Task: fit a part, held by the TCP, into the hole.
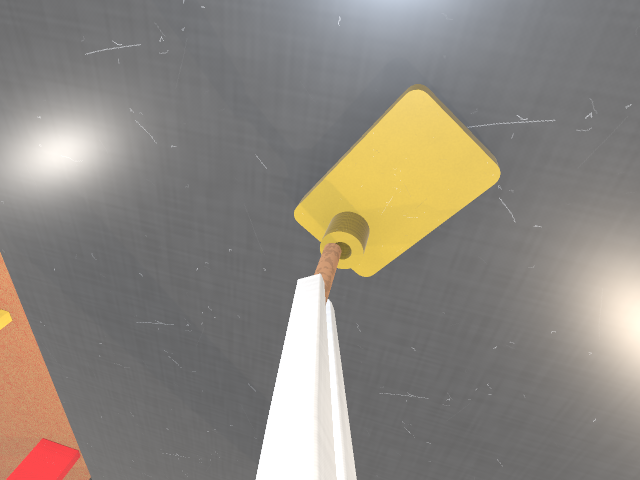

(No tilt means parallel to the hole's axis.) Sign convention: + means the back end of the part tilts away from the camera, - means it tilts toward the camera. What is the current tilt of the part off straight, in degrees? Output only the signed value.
-3

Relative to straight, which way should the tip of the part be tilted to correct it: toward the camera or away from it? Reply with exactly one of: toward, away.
toward

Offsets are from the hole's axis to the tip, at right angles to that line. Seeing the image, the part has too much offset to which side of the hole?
The left

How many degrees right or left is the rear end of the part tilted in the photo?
2° right.
